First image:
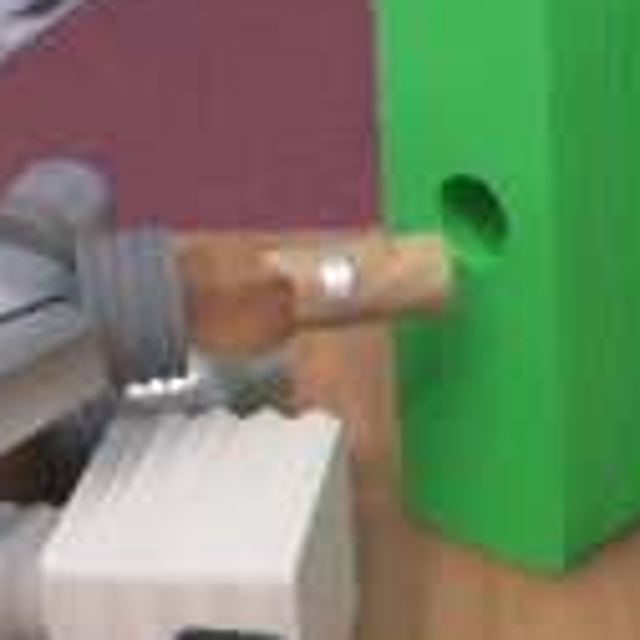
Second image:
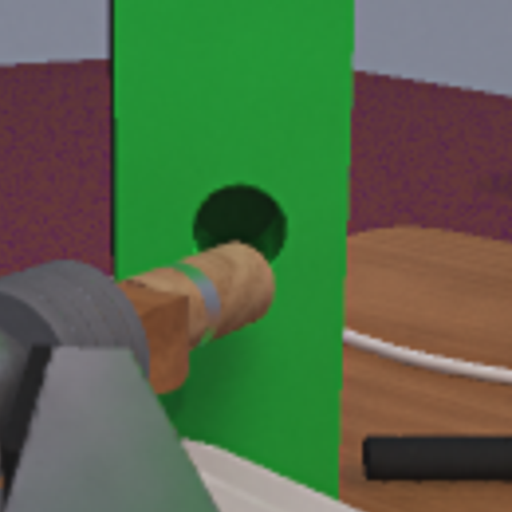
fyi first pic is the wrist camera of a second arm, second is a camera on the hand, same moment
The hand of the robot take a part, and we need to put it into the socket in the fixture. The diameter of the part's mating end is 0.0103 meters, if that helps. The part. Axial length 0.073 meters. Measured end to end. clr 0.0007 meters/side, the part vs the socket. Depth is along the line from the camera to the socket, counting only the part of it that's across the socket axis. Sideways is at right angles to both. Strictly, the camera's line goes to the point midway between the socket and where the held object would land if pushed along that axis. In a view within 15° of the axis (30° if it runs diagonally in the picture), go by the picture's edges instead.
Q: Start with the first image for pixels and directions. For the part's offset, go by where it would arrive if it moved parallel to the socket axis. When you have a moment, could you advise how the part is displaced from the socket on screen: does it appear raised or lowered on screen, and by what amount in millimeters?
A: Lowered, 5 mm

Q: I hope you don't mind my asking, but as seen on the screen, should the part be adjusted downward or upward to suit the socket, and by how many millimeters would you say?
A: Upward, 5 mm

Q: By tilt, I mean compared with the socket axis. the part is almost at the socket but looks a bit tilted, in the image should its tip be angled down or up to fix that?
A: its tip should be angled up.

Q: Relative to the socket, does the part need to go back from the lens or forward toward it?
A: Forward toward the lens, 2 mm.

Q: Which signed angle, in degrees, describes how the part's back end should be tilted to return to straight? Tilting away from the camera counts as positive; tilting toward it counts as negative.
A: -30°

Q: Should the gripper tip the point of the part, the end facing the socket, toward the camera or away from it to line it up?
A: Away from it

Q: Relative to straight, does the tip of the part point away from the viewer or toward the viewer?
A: toward
